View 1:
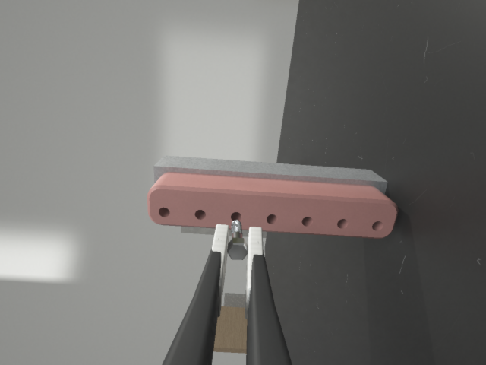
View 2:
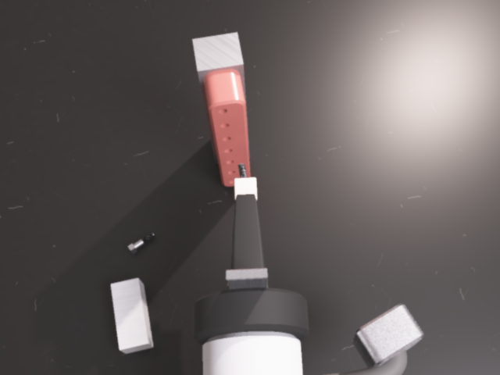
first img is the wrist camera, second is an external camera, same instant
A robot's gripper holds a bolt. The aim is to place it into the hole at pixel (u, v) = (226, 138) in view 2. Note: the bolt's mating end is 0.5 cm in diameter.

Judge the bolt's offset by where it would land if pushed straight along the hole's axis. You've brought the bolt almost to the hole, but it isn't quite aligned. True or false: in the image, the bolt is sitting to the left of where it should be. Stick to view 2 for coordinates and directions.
False
